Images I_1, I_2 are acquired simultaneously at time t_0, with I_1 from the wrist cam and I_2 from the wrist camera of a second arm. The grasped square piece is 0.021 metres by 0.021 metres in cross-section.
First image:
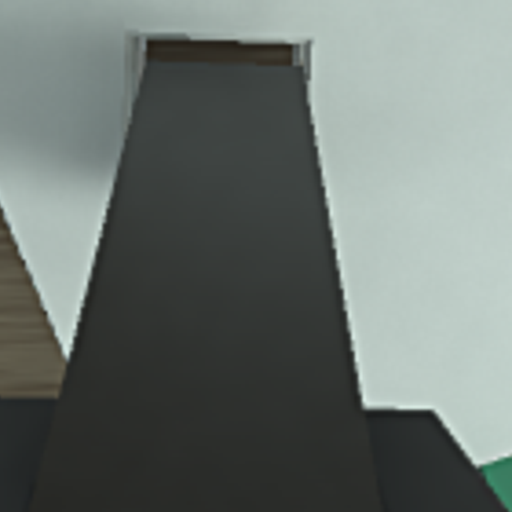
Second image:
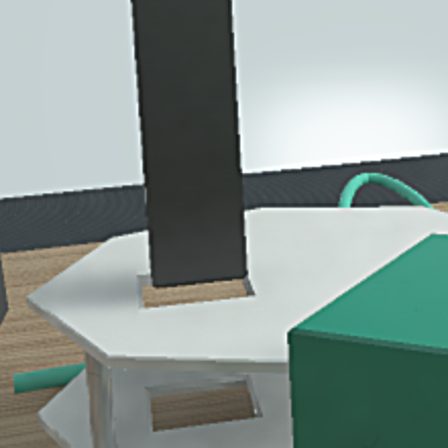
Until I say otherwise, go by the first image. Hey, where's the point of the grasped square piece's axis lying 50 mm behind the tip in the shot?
(215, 294)
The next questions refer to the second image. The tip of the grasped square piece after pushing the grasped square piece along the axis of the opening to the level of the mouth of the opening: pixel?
(198, 285)
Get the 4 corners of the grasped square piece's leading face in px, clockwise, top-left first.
(154, 264), (234, 256), (243, 279), (157, 288)
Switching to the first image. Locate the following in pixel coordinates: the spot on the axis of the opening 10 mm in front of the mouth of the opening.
(213, 147)
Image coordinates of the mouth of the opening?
(215, 124)
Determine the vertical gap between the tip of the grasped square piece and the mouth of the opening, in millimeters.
3.3 mm
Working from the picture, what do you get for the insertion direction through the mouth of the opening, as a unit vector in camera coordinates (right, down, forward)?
[-0.01, -0.22, 0.98]
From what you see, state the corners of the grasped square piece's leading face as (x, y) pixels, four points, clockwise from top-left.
(153, 66), (294, 71), (288, 205), (149, 200)
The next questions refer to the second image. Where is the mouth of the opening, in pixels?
(194, 285)
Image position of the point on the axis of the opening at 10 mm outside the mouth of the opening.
(191, 243)
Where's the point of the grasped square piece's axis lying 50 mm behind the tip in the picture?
(183, 55)
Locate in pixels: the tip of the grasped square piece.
(197, 271)
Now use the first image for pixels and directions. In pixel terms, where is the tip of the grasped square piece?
(221, 136)
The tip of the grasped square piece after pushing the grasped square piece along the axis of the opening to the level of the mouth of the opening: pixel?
(221, 129)
